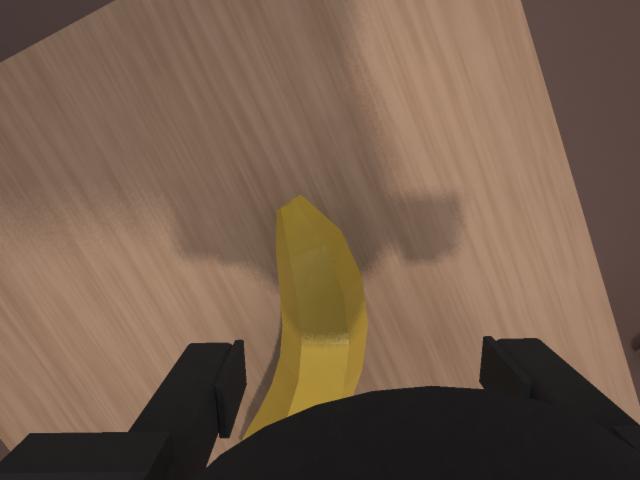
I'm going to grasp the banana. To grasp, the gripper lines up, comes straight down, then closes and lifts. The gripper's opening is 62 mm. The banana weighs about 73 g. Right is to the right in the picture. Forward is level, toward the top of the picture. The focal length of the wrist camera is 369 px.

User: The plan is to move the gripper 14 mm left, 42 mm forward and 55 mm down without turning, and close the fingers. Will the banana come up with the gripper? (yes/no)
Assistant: no

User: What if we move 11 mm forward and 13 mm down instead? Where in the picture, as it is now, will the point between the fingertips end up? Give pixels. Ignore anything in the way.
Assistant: (358, 303)

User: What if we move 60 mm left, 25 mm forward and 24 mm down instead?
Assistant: (162, 245)
